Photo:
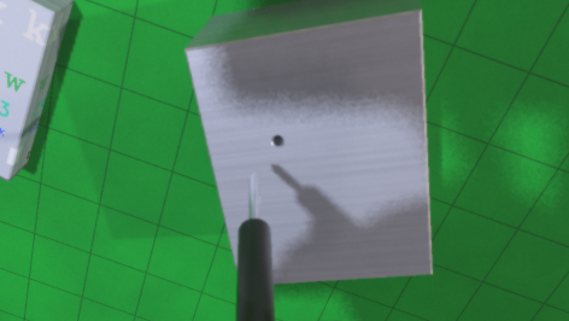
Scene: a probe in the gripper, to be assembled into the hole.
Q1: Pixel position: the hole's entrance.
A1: (277, 141)

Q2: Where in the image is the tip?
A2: (254, 172)

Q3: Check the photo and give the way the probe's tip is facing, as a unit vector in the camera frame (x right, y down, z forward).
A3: [0.03, -0.59, 0.81]

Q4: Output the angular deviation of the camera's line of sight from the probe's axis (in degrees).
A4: 26

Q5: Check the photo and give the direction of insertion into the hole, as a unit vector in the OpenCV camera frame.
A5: [0.20, -0.58, 0.79]

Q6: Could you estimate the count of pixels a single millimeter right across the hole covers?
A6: 3.6

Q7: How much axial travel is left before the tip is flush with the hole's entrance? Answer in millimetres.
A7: 15.0 mm

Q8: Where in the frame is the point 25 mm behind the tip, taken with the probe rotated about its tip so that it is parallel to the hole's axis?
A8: (236, 219)

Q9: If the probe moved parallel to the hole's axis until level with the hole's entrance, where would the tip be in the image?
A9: (262, 149)

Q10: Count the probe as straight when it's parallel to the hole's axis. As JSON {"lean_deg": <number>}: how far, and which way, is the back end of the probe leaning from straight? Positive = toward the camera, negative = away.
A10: {"lean_deg": 3}

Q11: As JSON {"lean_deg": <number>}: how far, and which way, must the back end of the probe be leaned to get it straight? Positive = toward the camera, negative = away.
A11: {"lean_deg": -3}

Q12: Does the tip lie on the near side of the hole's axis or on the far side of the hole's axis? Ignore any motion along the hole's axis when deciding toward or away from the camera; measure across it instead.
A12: far side

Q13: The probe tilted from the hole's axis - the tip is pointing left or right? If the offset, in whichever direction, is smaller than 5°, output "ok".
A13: left

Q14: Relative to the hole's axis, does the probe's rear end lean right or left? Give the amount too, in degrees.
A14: 9° right
